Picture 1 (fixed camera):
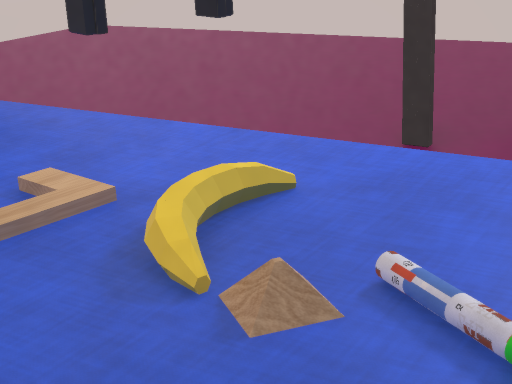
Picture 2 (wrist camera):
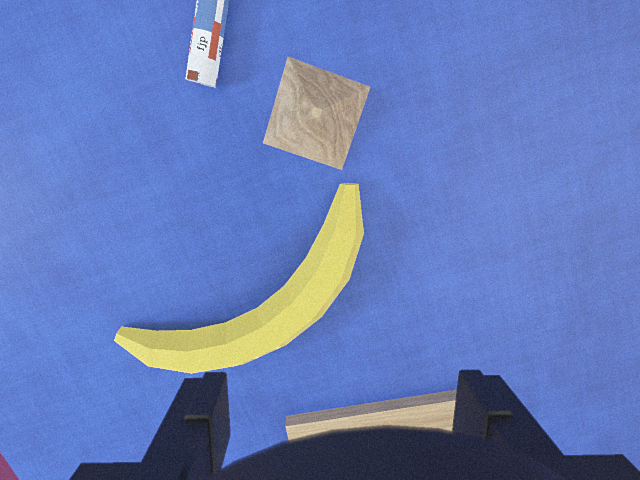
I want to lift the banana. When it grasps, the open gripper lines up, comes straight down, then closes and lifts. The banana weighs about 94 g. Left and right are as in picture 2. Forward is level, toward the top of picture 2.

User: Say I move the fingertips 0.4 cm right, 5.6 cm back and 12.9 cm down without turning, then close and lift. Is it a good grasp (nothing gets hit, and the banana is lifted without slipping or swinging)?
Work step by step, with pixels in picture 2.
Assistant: Open fingertips: [280, 344] and [381, 343]
Their height above the table: 0.8 cm
Way in: a finger hits the banana at [275, 345].
Answer: No.

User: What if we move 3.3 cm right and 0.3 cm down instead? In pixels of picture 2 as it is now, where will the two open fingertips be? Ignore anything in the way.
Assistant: [338, 395] and [555, 392]

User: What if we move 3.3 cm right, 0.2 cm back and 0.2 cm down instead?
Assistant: [339, 404] and [556, 402]

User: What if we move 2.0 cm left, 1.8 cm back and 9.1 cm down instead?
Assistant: [227, 319] and [351, 318]

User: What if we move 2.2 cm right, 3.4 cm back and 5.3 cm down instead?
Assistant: [305, 388] and [451, 386]

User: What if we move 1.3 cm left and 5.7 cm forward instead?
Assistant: [164, 213] and [425, 214]

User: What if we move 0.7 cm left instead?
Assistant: [204, 404] and [430, 401]

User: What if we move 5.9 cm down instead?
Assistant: [256, 314] and [406, 313]
